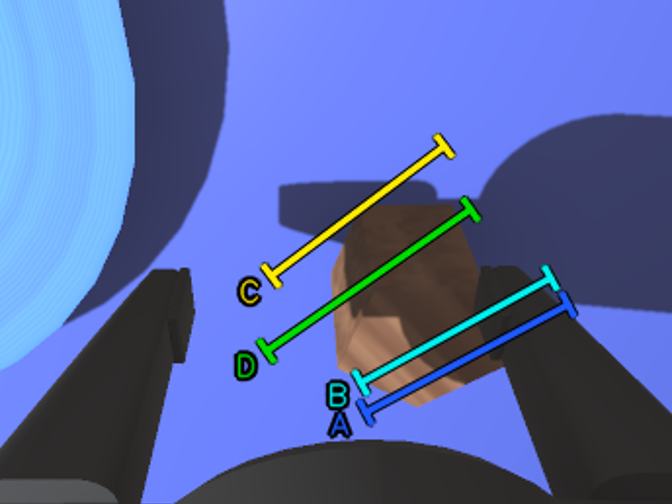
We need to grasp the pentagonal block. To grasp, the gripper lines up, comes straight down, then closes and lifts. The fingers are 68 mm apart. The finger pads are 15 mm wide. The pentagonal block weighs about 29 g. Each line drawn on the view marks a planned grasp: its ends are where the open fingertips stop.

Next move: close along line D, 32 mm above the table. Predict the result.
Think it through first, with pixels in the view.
Open fingertips: (266, 351) and (470, 209)
Way in: clear.
The fingers overlap it by 5 mm from their tips.
They meet a corner or a slope.
That's too steep for friction to hold.
Answer: It slips out as the fingers close.
